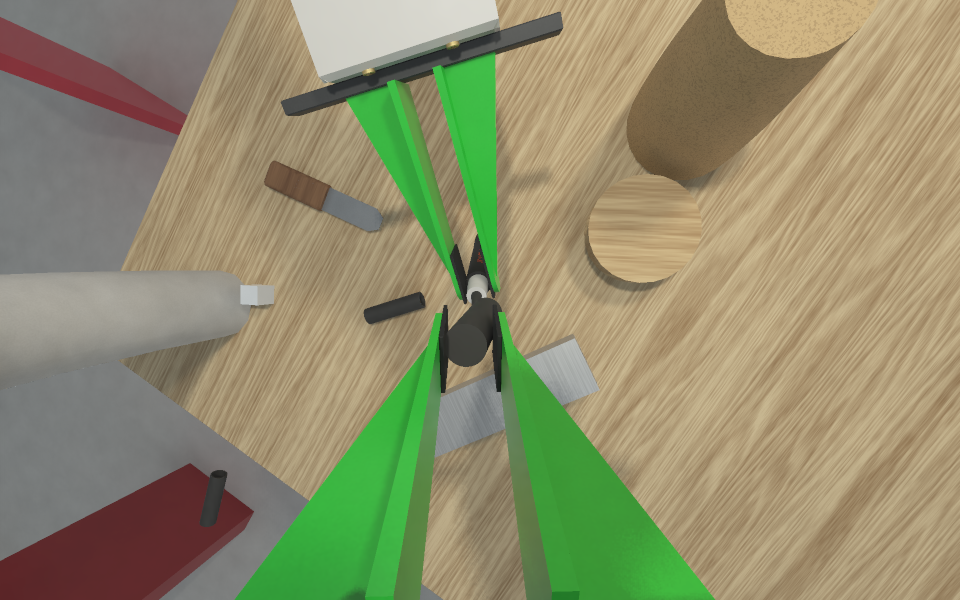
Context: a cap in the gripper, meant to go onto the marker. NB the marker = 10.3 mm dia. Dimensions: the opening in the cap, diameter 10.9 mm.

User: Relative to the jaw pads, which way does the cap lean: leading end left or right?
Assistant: right

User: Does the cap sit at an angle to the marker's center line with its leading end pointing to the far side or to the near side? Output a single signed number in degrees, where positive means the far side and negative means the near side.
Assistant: 14

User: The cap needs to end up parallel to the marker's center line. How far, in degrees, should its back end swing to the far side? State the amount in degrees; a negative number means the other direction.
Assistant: 14
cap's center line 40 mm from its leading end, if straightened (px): [481, 367]
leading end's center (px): [486, 313]

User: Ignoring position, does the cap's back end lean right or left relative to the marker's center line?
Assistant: left

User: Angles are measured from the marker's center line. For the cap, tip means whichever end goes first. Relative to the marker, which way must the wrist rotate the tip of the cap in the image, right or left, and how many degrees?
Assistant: Left, 7 degrees
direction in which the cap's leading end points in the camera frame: [0.15, -0.17, 0.97]
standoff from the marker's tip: 8 mm
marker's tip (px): [475, 304]
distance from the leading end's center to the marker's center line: 5 mm
